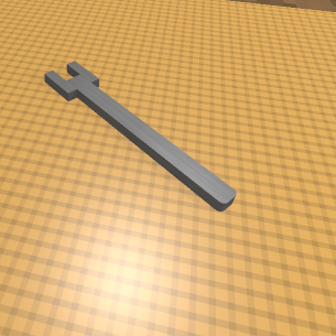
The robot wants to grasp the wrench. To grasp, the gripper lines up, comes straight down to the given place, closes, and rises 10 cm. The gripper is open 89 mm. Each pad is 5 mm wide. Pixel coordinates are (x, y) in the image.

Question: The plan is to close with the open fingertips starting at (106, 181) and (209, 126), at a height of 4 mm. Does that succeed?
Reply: Yes
